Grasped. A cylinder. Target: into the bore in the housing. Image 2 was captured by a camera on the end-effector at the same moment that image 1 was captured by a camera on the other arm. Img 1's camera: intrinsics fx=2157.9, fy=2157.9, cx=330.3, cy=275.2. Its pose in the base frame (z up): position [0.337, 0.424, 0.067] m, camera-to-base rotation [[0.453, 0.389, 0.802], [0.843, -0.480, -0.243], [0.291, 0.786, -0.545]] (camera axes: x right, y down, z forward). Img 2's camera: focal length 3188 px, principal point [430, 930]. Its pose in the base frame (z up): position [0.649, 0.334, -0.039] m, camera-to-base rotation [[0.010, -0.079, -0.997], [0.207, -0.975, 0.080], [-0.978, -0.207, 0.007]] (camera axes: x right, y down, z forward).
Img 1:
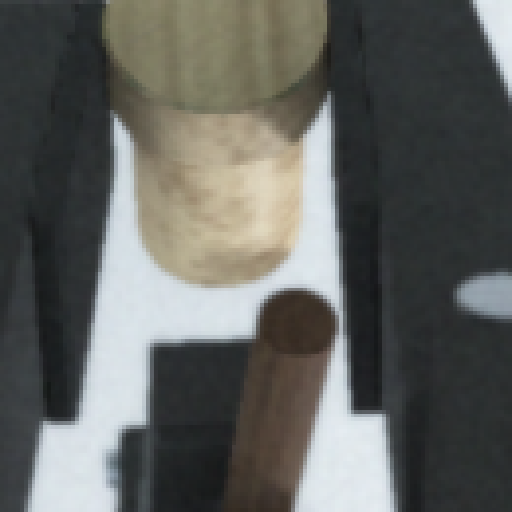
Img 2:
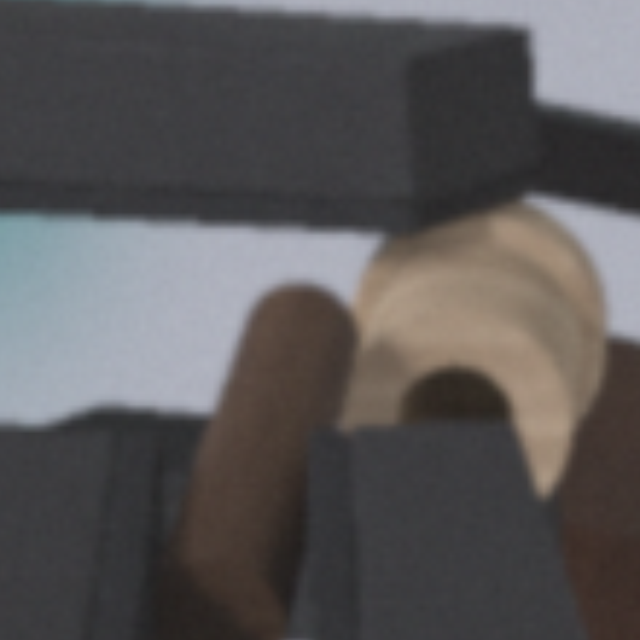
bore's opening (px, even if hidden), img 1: [219, 219]
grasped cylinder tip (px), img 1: [297, 321]
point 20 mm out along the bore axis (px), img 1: [221, 352]
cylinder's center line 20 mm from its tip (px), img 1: [271, 447]
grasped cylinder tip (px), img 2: [301, 337]
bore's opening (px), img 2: [456, 423]
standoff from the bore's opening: 0.26 cm
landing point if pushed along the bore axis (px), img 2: [306, 326]
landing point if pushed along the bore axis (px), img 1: [298, 303]
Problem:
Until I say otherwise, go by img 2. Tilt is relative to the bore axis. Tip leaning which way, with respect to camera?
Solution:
Toward the camera.
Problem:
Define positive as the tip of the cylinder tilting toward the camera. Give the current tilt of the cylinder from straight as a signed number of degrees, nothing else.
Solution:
4.8
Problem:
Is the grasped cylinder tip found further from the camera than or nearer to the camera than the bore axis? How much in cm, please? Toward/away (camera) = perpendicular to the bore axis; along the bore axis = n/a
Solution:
0.26 cm nearer
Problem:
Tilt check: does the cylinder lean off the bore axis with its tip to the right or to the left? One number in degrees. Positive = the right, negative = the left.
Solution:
-1.8
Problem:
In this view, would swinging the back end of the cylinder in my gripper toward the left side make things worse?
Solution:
No
